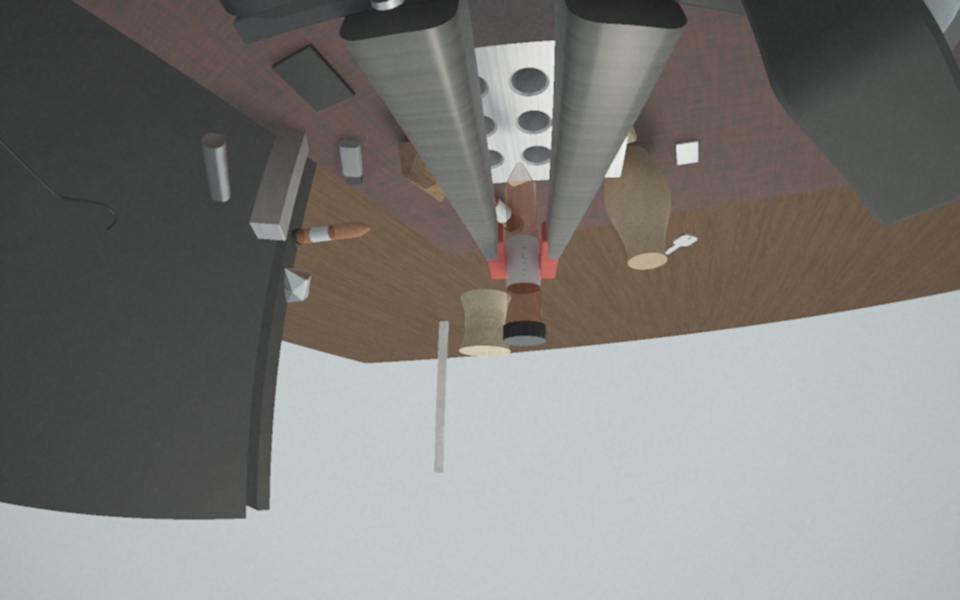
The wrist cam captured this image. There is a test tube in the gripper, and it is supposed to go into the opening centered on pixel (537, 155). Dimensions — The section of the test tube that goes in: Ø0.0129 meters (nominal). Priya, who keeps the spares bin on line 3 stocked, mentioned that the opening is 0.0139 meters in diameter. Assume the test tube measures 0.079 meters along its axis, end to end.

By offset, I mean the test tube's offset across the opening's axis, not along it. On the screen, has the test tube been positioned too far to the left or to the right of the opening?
It has been positioned too far to the left.
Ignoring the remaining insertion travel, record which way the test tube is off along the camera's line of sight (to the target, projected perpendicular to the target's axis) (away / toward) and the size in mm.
Toward, 9.3 mm
